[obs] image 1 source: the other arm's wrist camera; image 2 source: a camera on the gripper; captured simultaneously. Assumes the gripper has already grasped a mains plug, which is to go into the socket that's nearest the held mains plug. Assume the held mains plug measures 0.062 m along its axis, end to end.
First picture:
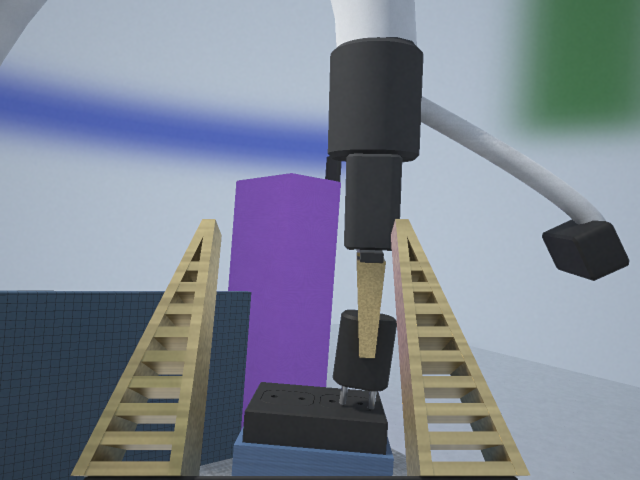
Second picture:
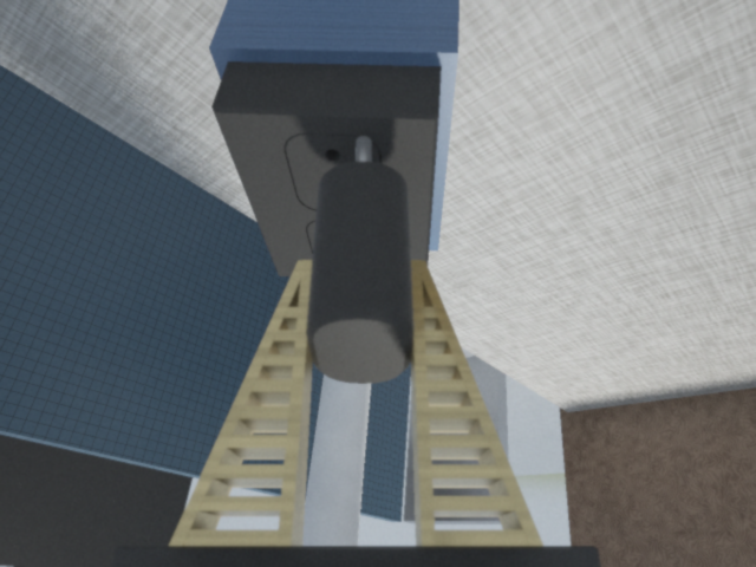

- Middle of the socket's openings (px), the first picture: (346, 402)
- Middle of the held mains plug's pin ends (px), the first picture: (356, 406)
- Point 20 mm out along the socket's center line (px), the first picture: (348, 373)
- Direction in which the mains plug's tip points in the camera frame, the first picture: [-0.13, 0.99, 0.08]
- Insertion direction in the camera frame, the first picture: [-0.07, 1.00, -0.01]
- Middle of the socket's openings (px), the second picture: (336, 177)
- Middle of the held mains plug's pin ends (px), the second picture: (364, 165)
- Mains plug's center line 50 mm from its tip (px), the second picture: (361, 310)
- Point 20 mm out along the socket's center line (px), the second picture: (327, 229)
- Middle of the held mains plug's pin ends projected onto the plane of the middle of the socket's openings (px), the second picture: (364, 163)
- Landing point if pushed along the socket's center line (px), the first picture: (356, 407)
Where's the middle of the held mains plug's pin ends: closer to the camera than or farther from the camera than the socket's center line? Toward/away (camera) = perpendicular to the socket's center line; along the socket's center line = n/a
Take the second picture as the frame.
Closer
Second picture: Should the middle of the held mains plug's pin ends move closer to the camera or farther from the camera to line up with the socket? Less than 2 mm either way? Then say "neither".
Farther
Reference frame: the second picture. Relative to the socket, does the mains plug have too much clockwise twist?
Yes.
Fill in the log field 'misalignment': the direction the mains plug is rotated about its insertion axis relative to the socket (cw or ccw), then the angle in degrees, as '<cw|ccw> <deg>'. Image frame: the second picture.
cw 2
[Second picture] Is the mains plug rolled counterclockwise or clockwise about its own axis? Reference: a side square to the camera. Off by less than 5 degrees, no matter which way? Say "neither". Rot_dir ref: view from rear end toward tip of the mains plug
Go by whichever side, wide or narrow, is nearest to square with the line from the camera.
neither
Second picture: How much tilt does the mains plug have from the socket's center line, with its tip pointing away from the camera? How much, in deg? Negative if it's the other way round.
4
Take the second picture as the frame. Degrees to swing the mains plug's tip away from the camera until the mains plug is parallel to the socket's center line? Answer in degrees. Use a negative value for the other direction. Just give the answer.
-4
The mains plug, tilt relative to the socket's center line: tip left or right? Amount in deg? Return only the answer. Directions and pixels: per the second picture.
Left, 5 degrees
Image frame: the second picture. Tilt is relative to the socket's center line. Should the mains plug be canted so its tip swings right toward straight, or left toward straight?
Right
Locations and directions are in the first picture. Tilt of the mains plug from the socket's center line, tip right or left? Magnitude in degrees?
Left, 4 degrees
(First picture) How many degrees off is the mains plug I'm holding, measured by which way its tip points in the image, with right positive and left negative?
-4°
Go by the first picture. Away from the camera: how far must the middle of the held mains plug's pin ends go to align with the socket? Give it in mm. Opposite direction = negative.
9
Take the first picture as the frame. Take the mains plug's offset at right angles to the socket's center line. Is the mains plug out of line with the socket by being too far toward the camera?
Yes
